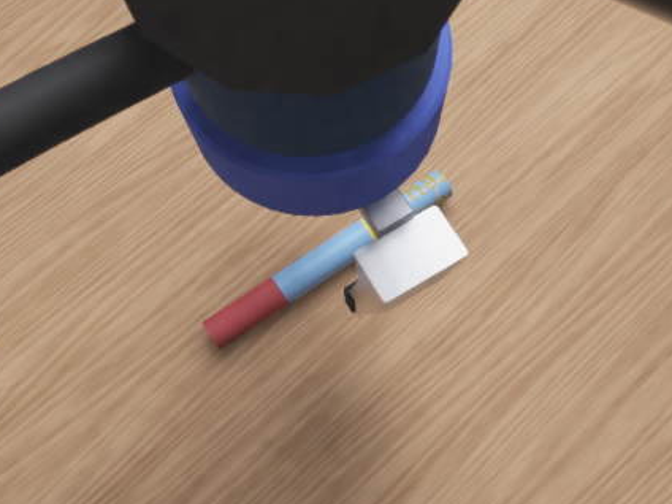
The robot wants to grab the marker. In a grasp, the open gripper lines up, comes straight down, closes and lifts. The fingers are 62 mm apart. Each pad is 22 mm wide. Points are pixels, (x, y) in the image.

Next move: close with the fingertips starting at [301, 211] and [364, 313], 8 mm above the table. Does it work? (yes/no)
yes
